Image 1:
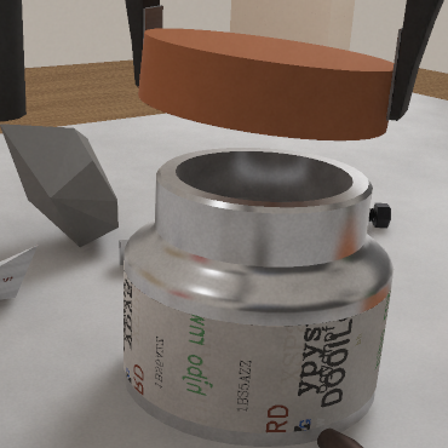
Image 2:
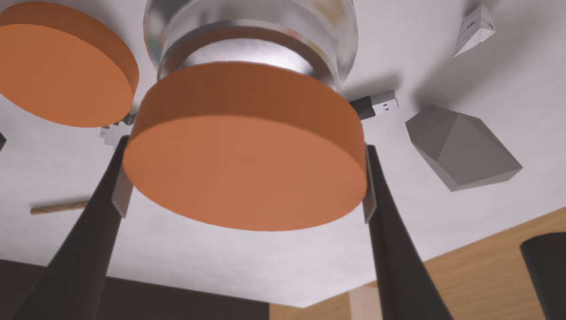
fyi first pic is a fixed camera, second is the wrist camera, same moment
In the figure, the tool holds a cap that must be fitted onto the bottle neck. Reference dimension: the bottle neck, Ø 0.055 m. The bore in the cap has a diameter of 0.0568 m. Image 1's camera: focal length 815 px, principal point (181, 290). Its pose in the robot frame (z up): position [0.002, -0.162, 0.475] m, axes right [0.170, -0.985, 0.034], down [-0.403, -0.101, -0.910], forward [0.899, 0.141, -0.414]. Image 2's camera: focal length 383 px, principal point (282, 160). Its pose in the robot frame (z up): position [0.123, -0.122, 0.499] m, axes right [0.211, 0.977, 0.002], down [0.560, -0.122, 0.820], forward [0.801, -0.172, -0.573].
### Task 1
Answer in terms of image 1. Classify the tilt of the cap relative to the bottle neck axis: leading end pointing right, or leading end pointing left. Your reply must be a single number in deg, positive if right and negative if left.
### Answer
-5
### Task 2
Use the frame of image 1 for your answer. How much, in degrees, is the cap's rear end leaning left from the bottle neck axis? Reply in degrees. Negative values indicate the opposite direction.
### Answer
-5
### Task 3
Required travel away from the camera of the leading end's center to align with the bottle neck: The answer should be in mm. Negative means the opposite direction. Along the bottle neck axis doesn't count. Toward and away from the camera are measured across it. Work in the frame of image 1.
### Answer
-0.2
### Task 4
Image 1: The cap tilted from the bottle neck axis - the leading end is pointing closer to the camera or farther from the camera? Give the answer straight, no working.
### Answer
closer
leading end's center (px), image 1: (261, 110)
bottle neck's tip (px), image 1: (263, 174)
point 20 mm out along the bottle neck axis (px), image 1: (269, 94)
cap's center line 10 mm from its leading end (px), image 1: (268, 69)
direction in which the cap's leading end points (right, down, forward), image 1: [-0.12, 0.92, 0.38]
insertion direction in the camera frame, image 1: [-0.03, 0.91, 0.41]
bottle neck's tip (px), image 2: (249, 99)
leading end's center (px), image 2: (252, 140)
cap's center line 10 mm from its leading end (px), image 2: (248, 171)
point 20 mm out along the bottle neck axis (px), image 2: (245, 152)
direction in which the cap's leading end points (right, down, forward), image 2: [0.07, -0.85, 0.52]
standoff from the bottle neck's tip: 16.0 mm
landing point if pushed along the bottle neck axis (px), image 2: (254, 99)
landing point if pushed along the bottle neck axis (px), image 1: (256, 173)
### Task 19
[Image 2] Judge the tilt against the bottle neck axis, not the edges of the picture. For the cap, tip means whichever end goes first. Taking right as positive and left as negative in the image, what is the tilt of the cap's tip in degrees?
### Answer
4°
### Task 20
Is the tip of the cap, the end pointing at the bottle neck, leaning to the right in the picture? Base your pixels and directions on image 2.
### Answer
Yes
